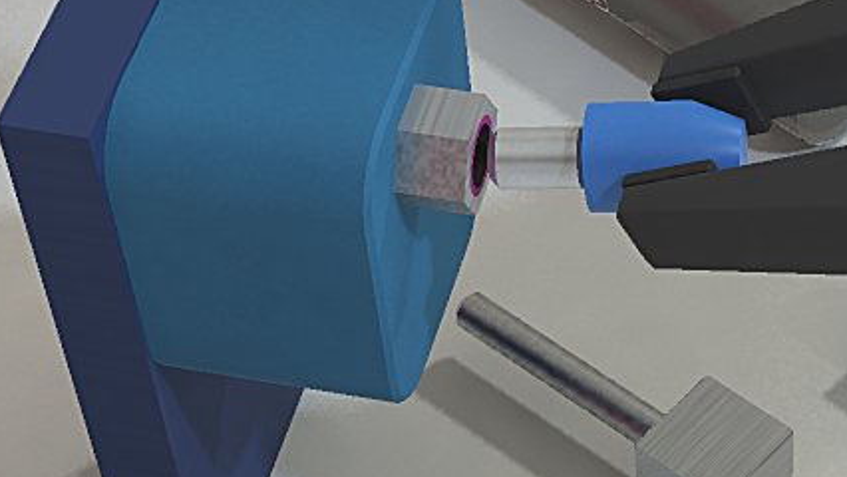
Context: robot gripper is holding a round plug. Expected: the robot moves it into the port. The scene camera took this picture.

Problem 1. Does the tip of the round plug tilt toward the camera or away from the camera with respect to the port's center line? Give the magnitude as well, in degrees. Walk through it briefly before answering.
If it were straight, the round plug would be seen about 77° from end-on
It's seen about 79° from end-on
Its rear end leans 79 - 77 = 2° away from the camera, so its tip points toward the camera
=> 2° toward

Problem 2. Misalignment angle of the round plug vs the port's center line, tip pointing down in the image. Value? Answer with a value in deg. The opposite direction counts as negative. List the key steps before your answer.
Tip at (491,158)
30 mm back along its center line: (705,155)
If it were straight, that would be at (702,190)
The difference has a component of 35.0 px up in the image
At about 7.24 px/mm, that's 35.0 / 7.24 = 4.8 mm
Its rear end leans asin(4.8 / 30) = 9° that way, so its tip points down in the image
=> 9

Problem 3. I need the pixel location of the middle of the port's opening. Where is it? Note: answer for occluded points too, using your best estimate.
(481,155)

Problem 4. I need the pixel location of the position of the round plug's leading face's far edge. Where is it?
(496,159)

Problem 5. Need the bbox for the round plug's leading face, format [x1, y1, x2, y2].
[487, 137, 496, 180]

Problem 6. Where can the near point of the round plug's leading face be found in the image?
(487,157)

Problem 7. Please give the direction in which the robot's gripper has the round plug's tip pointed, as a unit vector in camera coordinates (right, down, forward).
[-0.99, 0.01, 0.10]

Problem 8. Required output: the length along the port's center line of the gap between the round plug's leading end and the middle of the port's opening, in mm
1.9

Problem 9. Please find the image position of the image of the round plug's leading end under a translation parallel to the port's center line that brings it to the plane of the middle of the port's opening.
(478,156)
